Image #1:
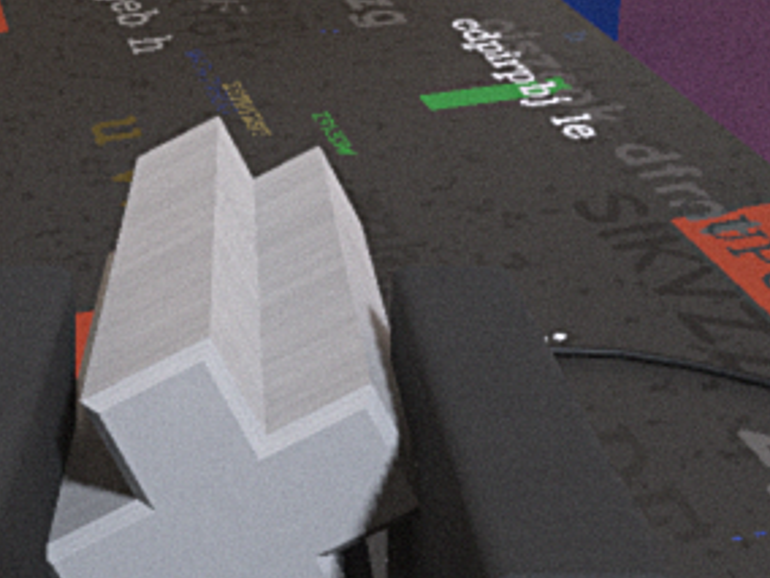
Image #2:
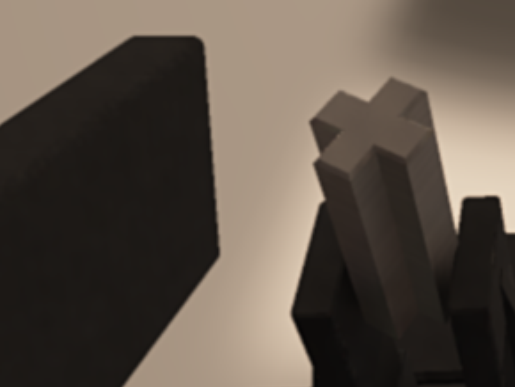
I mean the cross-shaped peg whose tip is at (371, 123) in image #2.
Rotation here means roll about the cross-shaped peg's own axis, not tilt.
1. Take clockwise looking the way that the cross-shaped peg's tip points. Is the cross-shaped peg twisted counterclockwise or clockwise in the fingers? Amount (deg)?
counterclockwise, 28.0°
